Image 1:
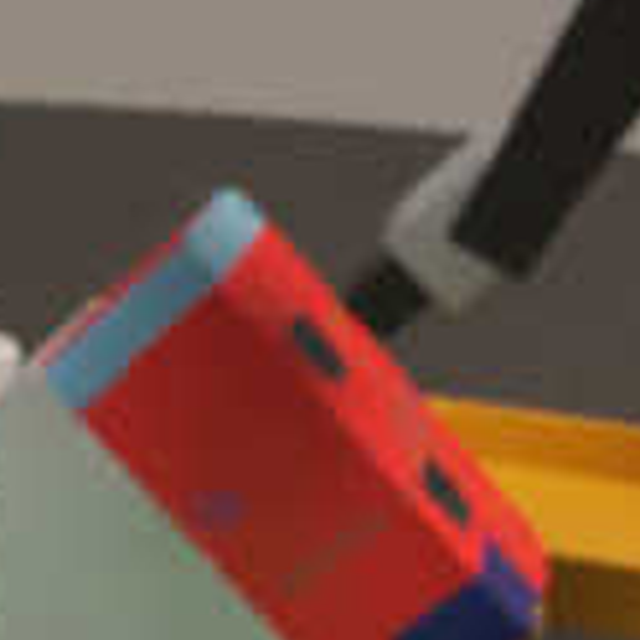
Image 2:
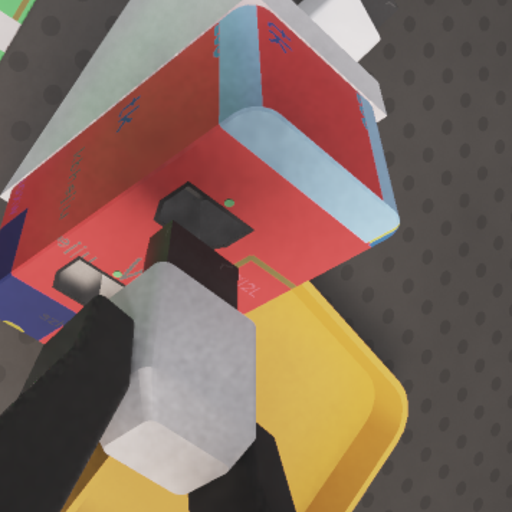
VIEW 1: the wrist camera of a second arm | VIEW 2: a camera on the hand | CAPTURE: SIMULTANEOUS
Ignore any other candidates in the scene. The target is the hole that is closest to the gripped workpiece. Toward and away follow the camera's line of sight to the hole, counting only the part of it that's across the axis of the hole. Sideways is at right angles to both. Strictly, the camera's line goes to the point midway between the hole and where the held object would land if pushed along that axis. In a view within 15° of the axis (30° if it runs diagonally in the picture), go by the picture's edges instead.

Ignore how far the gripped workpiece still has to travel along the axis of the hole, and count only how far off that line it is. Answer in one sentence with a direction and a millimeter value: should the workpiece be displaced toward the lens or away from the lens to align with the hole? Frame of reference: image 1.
It should be displaced 3.5 mm away from the lens.

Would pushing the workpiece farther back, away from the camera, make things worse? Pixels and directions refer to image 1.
No

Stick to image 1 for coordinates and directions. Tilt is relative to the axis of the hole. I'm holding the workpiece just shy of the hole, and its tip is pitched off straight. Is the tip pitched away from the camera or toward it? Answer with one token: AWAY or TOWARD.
AWAY

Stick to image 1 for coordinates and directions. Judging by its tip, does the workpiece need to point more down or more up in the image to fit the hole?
up

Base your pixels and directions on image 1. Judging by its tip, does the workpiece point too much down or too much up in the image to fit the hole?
down

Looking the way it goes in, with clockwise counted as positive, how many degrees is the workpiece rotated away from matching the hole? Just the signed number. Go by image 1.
-3

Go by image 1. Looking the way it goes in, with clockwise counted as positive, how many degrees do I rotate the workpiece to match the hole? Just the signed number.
+3
